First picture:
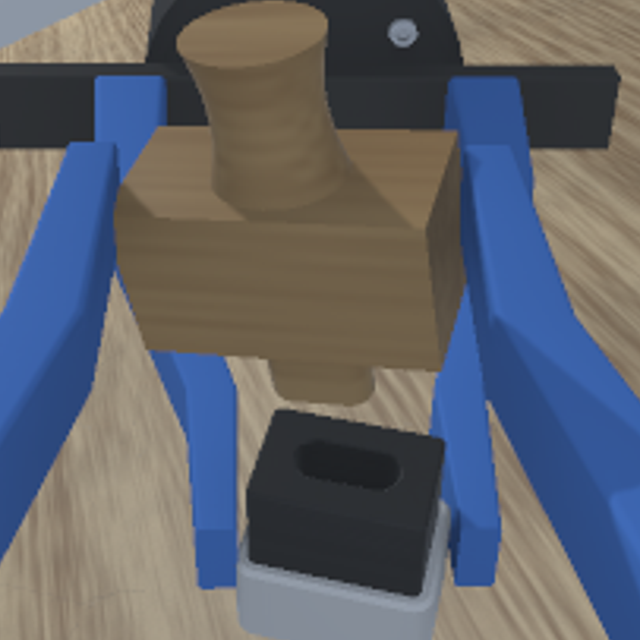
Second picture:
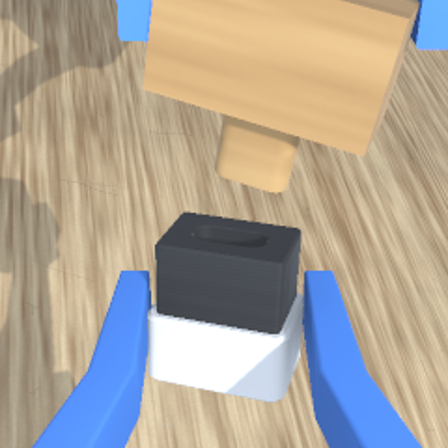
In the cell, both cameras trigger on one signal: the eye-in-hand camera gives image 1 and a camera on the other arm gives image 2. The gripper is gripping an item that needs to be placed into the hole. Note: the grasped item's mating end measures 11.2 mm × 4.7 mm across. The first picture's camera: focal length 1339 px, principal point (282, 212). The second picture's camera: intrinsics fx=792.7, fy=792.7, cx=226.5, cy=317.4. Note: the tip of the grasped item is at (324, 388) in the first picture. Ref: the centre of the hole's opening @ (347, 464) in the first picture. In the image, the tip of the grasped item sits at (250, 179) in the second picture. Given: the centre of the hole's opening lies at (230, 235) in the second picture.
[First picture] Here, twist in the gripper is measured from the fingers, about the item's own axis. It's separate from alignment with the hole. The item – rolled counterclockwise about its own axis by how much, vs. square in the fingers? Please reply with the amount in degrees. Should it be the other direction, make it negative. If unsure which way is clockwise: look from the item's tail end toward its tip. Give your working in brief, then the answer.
Across its tip, its midline runs from (278, 385) to (372, 392)
Square in the fingers, that would run from (275, 394) to (373, 383)
So it's rolled about 16° clockwise
Answer: -16
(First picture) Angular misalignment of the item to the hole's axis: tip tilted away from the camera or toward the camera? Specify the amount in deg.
3 degrees toward
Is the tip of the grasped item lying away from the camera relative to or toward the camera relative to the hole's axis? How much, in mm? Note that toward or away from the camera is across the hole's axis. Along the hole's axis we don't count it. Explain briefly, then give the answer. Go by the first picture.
The first picture: tip at (324, 388), hole at (347, 464)
The second picture: tip at (250, 179), hole at (230, 235)
Let g be the gap along the axis, d the offset away from the first picture's camera, and s the offset to the right in the first picture
s ≈ -2.7 mm
In the first picture it looks 7.8 mm out along the axis: 0.65 g + 0.76 d + 0.01 s = 7.8
In the second picture it looks 8.2 mm out along the axis: 0.9 g - 0.42 d + 0.03 s = 8.2
Solving: g = 10.0 mm, d = 1.7 mm
Answer: 1.7 mm away
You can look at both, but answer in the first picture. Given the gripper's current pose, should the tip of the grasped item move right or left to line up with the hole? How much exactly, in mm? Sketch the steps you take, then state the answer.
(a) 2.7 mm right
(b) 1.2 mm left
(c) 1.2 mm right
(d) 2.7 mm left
Tip at (324, 388), hole at (347, 464)
Gap along the axis ≈ 10.0 mm
Pushed straight in, it lands at (323, 451)
Its miss has a component of 24.4 px left
Scale that way ≈ 9.06 px/mm
Offset = 24.4 / 9.06 = 2.7 mm
Answer: a
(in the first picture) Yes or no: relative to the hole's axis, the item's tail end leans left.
Yes
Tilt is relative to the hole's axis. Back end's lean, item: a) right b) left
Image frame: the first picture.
b
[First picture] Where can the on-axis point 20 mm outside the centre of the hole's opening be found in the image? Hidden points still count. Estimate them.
(352, 332)
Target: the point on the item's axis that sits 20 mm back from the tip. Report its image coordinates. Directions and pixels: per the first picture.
(294, 240)
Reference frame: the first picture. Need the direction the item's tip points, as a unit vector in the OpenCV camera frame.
[0.17, 0.80, 0.57]
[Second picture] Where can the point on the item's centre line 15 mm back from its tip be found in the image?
(272, 77)
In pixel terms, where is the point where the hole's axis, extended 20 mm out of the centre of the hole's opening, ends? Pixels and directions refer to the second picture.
(234, 105)
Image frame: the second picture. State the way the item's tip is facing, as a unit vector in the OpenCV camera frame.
[-0.19, 0.81, 0.56]
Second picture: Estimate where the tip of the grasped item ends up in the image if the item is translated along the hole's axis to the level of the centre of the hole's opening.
(247, 241)
